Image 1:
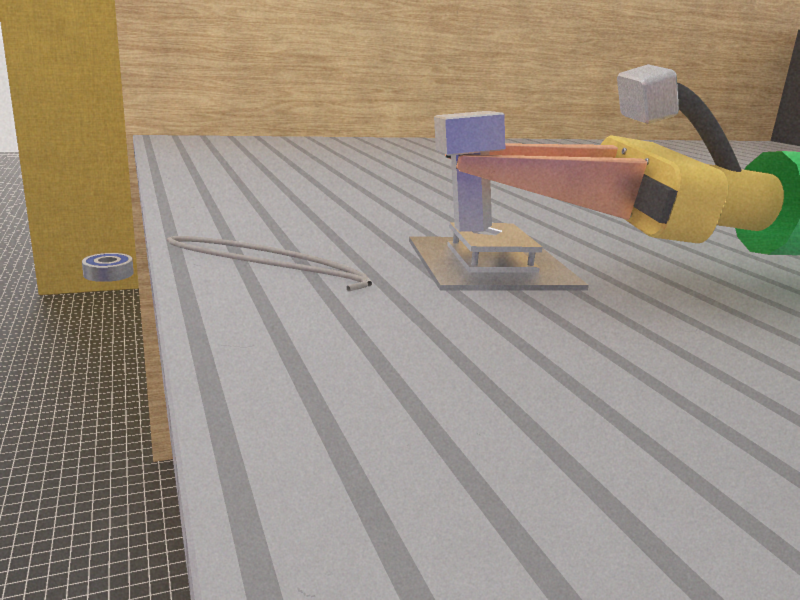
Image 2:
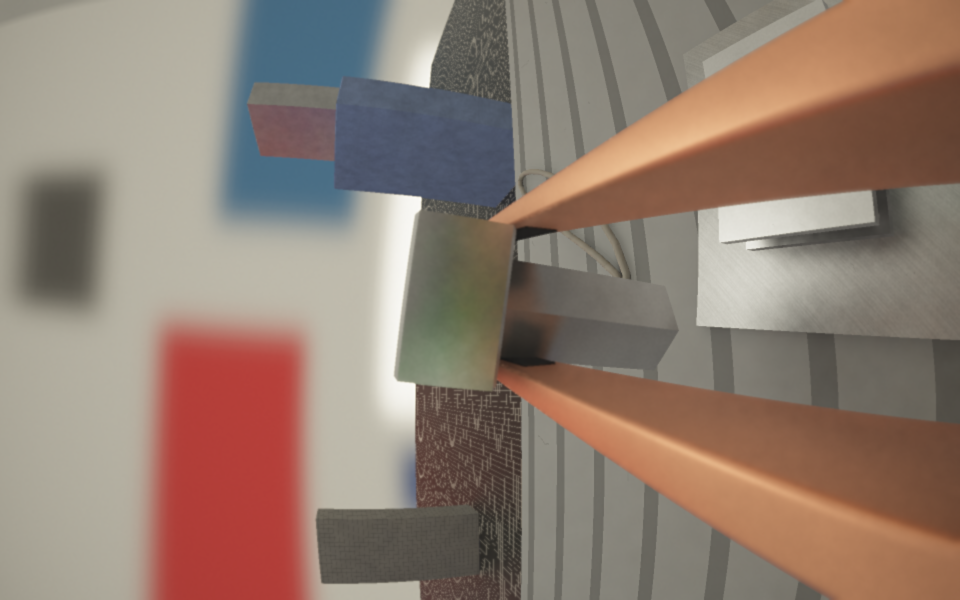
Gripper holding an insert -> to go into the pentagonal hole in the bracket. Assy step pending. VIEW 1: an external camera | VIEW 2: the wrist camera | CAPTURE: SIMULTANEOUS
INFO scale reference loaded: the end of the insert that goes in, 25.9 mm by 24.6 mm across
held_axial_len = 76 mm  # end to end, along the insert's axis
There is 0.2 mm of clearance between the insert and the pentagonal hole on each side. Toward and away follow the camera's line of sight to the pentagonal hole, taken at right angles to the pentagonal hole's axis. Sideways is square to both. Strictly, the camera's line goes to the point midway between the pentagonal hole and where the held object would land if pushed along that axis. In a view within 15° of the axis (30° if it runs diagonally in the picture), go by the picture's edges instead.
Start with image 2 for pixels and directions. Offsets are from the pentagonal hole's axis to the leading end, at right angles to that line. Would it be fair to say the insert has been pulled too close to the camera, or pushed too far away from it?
pushed

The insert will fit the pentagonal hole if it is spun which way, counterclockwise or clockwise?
counterclockwise

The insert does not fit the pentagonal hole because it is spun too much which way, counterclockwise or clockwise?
clockwise

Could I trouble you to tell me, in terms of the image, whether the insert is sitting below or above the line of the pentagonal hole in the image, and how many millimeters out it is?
Below, 80.6 mm

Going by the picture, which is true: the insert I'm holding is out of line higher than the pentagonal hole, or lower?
lower

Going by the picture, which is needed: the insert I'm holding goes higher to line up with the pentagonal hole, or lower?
higher

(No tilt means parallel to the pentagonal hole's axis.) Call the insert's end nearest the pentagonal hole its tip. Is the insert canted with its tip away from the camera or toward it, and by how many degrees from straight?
Tip toward the camera, 8°

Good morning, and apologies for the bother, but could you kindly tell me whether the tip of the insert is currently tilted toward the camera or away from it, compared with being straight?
Toward

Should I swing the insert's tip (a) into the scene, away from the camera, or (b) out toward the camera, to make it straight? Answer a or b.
a
